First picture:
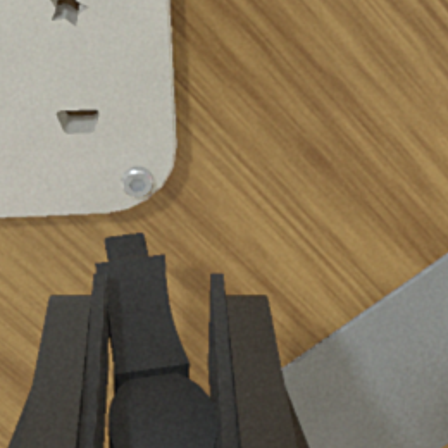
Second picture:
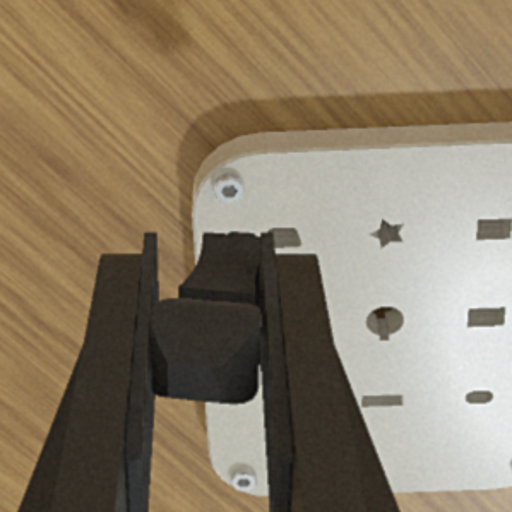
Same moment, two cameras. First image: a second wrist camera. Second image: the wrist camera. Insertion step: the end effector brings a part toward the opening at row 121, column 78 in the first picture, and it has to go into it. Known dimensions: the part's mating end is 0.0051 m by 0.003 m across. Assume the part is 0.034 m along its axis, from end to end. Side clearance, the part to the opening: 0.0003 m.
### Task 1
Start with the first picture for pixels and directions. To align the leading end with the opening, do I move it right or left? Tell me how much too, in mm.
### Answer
7 mm left
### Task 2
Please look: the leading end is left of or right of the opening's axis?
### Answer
Right
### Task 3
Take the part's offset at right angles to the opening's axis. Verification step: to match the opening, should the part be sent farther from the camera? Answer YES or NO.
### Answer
NO
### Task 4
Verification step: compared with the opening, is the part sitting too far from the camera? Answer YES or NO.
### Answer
YES
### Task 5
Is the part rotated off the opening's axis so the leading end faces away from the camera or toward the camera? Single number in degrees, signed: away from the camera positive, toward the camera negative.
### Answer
-13
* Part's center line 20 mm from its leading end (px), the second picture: (216, 316)
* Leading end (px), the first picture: (124, 242)
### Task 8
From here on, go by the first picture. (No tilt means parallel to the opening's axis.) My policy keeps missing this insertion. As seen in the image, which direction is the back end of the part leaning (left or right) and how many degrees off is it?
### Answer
Right, 11 degrees
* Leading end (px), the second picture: (242, 242)
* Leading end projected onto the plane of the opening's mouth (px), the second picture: (239, 182)
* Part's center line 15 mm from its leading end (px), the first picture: (143, 343)
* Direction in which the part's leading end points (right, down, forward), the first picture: [-0.17, -0.64, 0.75]
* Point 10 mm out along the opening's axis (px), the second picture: (286, 284)
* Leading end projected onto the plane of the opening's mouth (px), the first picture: (127, 183)
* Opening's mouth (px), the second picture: (282, 237)
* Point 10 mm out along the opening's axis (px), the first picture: (73, 161)
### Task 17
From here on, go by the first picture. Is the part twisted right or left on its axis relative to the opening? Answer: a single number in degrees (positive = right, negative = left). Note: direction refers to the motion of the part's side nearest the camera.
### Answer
2
